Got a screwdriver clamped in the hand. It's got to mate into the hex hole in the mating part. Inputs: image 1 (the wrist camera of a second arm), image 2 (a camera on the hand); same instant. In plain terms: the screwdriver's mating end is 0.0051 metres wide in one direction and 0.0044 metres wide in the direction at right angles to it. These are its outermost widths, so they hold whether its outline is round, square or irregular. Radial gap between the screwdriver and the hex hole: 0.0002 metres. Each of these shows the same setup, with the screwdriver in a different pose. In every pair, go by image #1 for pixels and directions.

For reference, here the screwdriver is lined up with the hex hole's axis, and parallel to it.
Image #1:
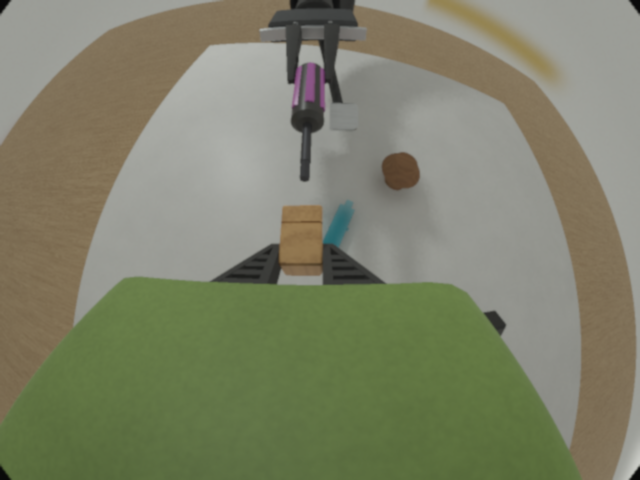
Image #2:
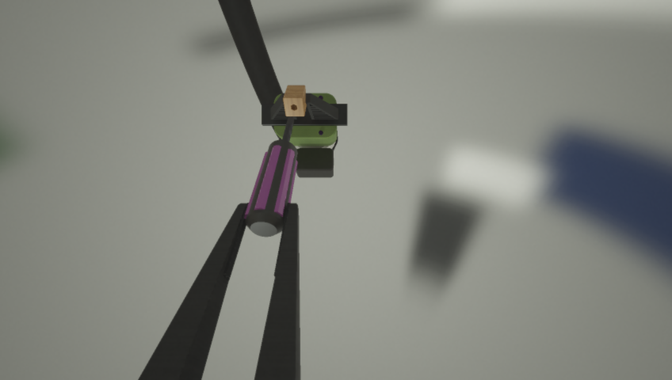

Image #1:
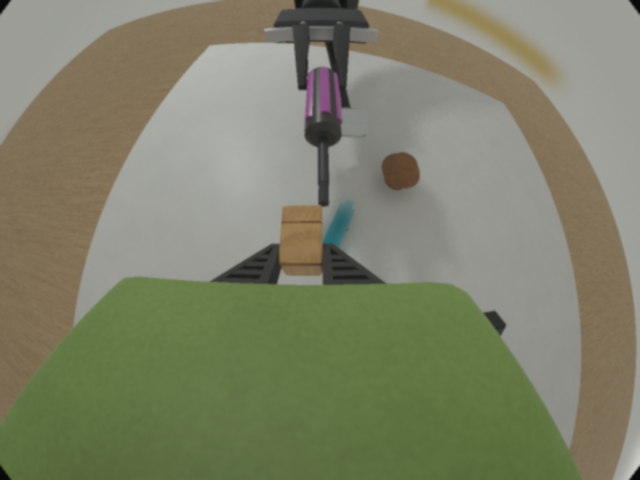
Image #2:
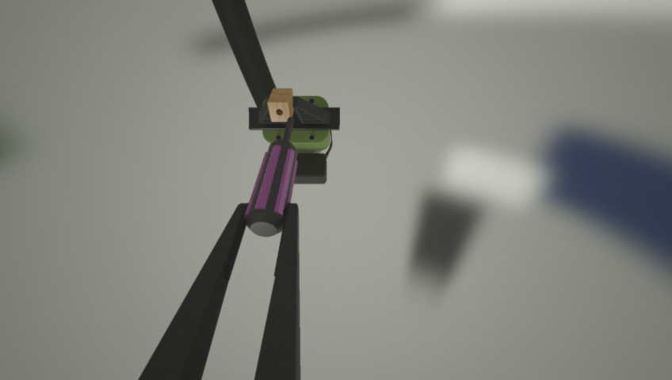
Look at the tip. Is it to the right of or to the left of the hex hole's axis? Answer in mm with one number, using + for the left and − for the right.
-8.2
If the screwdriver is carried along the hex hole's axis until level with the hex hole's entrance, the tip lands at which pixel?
[323, 209]
